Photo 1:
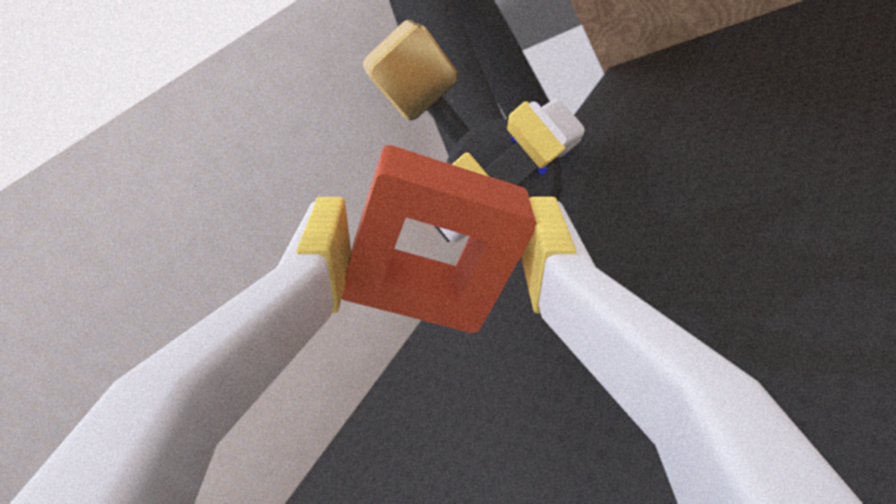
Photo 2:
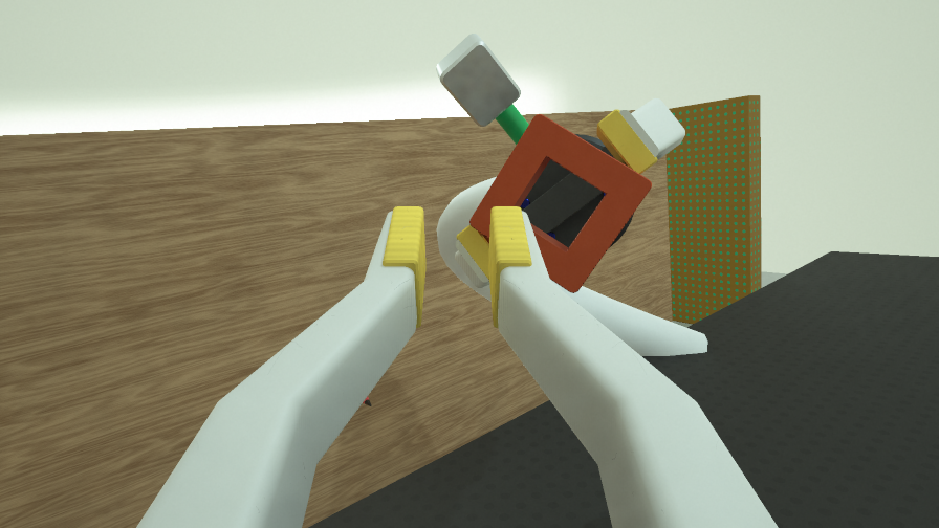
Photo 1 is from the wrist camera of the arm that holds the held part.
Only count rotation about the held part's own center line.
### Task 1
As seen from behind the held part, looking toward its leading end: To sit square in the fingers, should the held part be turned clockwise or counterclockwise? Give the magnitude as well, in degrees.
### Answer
Counterclockwise, 19.4°
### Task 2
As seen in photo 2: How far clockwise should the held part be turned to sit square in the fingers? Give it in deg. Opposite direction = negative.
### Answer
19.4
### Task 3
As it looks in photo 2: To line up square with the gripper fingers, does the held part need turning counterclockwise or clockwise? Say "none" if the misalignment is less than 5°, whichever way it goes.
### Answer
Clockwise
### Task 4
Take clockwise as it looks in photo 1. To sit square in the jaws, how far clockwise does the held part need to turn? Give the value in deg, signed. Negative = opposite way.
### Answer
-19.4
